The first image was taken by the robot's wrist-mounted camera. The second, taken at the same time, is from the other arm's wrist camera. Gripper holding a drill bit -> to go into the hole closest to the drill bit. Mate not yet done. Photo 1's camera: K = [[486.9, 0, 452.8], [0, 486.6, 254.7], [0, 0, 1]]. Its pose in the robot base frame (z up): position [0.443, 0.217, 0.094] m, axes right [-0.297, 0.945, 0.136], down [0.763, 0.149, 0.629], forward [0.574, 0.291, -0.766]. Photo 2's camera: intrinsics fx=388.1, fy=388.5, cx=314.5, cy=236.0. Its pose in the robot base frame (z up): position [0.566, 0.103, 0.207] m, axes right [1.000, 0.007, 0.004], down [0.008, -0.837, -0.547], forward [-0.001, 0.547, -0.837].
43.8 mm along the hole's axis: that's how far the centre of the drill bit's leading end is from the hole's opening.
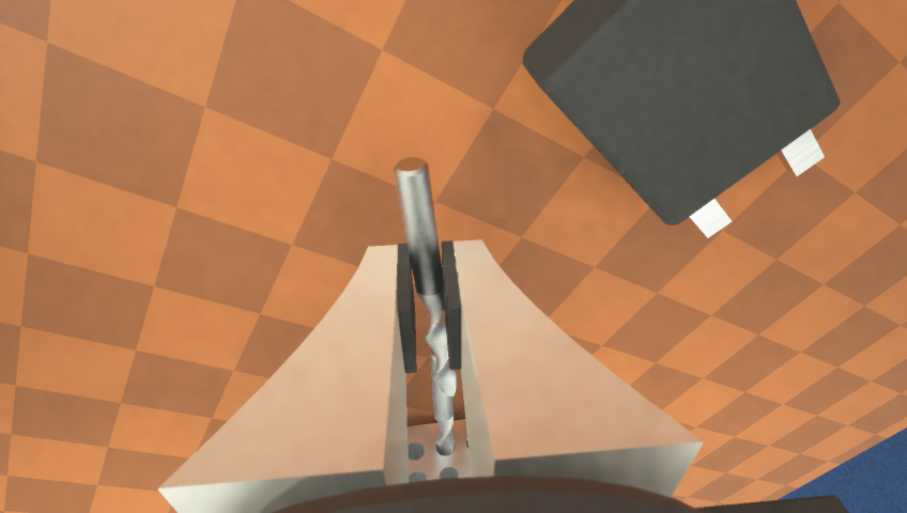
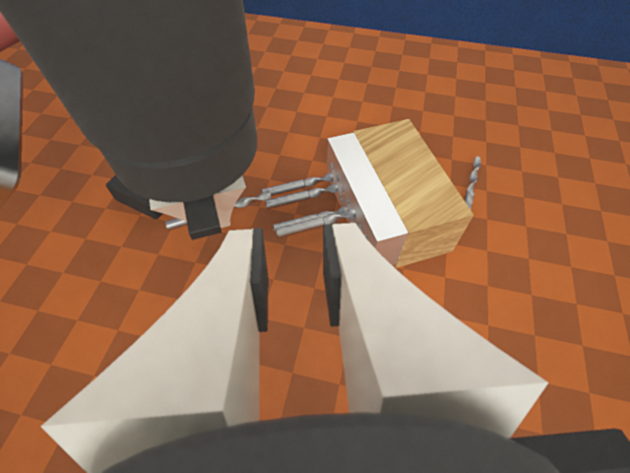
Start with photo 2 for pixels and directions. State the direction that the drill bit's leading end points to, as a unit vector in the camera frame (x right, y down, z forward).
[0.93, -0.31, 0.21]
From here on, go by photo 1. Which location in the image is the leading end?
[446, 388]
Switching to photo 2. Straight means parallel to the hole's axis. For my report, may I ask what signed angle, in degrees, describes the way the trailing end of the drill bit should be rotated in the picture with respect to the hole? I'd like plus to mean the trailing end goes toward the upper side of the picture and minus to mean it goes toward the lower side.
+3°
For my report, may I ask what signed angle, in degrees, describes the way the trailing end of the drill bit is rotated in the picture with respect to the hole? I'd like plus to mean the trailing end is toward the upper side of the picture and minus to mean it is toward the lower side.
-3°
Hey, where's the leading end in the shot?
[270, 194]
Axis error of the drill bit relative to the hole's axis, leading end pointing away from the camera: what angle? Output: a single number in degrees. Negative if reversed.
3
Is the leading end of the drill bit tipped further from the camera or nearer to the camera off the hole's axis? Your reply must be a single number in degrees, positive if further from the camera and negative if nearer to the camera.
3
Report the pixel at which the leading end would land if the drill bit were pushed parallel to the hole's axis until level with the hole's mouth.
[337, 178]
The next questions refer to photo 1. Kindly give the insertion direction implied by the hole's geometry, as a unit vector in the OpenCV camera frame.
[0.01, 0.77, 0.64]
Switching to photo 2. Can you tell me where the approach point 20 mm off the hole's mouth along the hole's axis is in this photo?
[307, 184]
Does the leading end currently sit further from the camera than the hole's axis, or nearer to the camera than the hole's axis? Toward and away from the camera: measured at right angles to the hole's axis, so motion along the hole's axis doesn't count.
further
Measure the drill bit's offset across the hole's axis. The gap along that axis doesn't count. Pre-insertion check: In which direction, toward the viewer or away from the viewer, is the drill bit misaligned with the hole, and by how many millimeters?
Away from the viewer, 0.8 mm
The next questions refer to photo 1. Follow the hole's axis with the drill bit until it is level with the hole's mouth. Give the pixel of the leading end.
[449, 473]
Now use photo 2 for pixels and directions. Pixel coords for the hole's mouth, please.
[337, 177]
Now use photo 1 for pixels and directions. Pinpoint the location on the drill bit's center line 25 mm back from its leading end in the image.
[435, 320]
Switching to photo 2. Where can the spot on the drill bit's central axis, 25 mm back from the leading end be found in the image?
[230, 206]
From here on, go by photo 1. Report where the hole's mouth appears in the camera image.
[449, 476]
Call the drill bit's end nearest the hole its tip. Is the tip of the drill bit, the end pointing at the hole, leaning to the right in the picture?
Yes
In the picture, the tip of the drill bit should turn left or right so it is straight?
left
